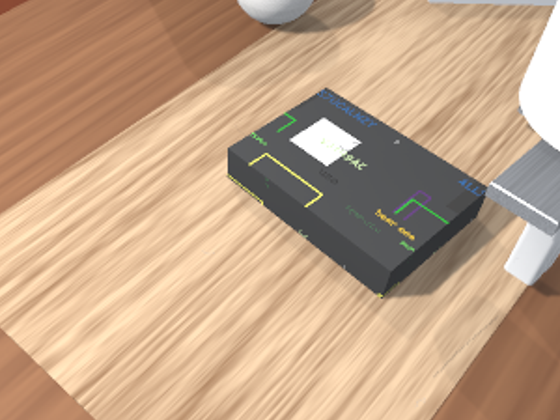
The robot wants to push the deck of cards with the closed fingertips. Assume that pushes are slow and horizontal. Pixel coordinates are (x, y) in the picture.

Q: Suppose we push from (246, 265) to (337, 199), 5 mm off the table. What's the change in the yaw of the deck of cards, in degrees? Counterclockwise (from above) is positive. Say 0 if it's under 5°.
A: 0
